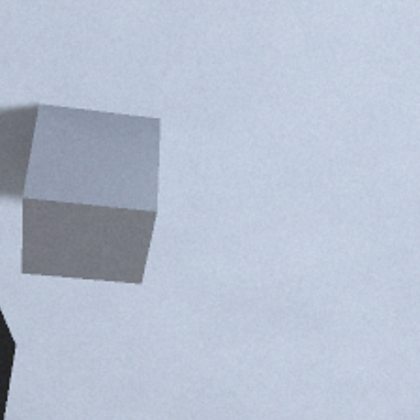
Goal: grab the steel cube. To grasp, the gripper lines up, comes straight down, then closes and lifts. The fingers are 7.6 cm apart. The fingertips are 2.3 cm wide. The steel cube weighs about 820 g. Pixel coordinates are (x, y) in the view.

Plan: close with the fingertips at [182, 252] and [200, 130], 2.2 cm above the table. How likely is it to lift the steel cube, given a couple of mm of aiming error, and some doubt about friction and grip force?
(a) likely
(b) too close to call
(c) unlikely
c
